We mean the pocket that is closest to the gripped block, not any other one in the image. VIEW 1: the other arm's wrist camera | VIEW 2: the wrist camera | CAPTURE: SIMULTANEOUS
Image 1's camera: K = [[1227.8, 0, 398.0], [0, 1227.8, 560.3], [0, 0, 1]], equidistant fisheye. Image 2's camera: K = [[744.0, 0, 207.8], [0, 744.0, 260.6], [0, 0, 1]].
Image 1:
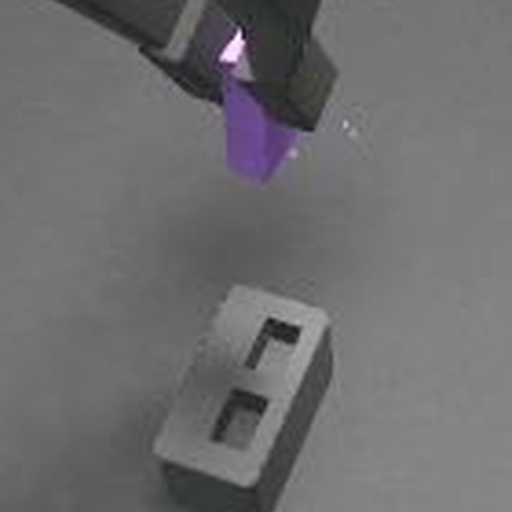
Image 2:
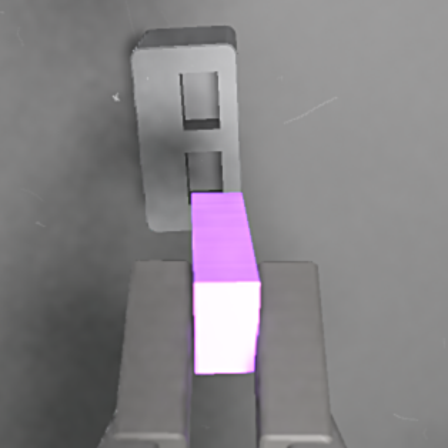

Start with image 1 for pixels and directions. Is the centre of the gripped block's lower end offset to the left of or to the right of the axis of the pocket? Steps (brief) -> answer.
Tip at (263, 152), pocket at (273, 346)
Gap along the axis ≈ 88.7 mm
Pushed straight in, it lands at (291, 357)
Its miss has a component of 16.3 px right
Scale that way ≈ 3.68 px/mm
Offset = 16.3 / 3.68 = 4.4 mm
So: right

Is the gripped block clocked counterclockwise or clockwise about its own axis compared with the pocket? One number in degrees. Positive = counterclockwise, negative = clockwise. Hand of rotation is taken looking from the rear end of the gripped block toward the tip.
-3

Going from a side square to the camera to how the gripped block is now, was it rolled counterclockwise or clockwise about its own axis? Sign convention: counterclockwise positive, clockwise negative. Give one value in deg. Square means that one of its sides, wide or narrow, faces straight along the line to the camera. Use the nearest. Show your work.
Across its tip, its midline runs from (246, 145) to (281, 158)
Square to the camera, that would run from (244, 153) to (282, 150)
So it's rolled about 28° clockwise
So: -28

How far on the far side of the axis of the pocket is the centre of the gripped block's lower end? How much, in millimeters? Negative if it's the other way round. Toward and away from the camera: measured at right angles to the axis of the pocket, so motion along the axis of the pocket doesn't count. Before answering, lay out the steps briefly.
Image 1: tip at (263, 152), pocket at (273, 346)
Image 2: tip at (216, 229), pocket at (200, 101)
Let g be the gap along the axis, d the offset away from image 1's camera, and s the offset to the right in image 1
s ≈ 4.4 mm
In image 1 it looks 41.0 mm out along the axis: 0.5 g + 0.86 d - 0.01 s = 41.0
In image 2 it looks 22.4 mm out along the axis: 0.25 g - 0.73 d - 0.63 s = 22.4
Solving: g = 89.0 mm, d = -4.0 mm
So: -4.0
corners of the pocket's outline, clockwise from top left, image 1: (266, 316), (303, 327), (280, 378), (242, 366)
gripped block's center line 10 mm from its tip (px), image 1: (262, 122)
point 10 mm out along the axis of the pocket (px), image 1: (270, 328)
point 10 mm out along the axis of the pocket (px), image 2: (199, 110)
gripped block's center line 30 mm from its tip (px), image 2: (224, 311)
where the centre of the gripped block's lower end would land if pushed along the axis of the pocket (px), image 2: (220, 105)
